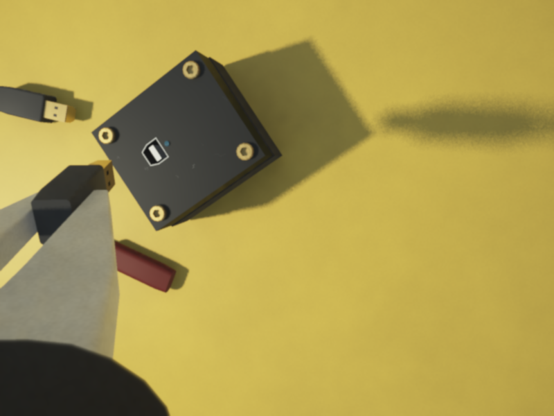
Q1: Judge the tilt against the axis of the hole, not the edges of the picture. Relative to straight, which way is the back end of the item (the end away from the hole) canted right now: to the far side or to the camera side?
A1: Camera side

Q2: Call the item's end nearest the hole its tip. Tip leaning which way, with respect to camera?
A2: Away from the camera.

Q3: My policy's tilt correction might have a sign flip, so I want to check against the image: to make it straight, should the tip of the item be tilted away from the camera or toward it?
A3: The tip should be tilted toward the camera.

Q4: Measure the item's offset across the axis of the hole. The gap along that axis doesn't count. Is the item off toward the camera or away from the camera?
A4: toward the camera

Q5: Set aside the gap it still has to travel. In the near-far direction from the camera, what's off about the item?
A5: It's too near the camera.

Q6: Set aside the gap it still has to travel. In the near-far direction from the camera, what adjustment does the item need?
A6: Move it farther from the camera.

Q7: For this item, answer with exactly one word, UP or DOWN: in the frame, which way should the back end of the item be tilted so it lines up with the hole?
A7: UP

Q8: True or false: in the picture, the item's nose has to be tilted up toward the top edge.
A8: False

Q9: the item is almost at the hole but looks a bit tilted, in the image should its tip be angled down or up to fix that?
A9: its tip should be angled down.

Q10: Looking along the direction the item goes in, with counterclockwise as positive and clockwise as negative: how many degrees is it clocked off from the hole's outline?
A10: -35°

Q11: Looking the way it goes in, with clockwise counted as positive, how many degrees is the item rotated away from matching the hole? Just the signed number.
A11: +35

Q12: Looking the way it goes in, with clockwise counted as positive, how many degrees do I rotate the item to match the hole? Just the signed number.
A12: -35

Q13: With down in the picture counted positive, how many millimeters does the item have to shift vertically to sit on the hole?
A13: -6 mm

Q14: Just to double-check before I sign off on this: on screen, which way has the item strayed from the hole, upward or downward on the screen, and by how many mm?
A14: Downward, 6 mm

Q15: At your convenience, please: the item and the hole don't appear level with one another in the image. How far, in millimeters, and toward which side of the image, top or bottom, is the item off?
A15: Toward the bottom, 6 mm
